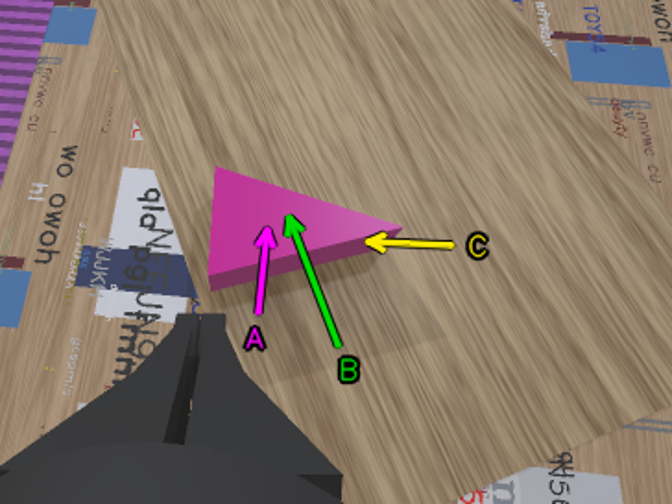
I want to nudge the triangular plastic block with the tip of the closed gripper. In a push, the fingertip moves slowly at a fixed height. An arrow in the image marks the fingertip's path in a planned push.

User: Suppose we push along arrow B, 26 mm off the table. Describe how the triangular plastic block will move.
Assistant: It slides, and turns counterclockwise by about 20° (seen from above).
